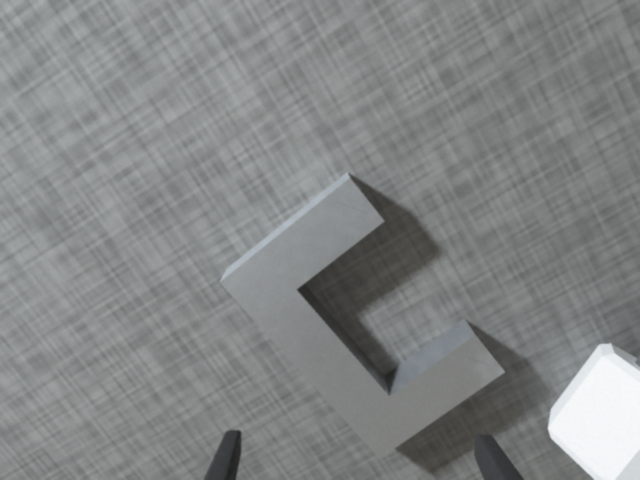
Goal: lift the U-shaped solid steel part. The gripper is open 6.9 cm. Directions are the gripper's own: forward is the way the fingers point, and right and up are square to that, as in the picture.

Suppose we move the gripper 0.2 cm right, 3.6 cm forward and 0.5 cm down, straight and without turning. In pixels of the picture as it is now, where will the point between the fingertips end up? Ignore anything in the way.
(356, 393)

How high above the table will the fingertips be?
3.4 cm

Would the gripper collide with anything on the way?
No.
